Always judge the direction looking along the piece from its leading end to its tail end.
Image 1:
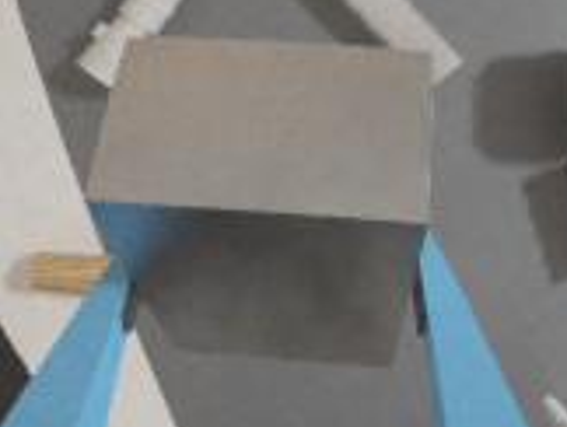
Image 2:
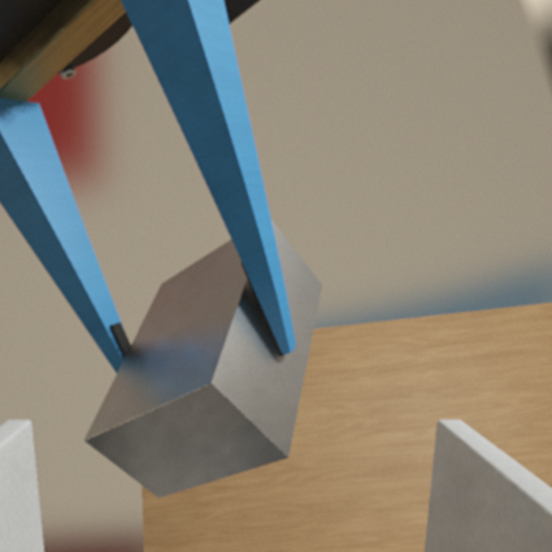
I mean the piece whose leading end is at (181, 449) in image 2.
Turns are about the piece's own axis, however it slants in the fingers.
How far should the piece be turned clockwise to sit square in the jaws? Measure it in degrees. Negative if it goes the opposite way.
5
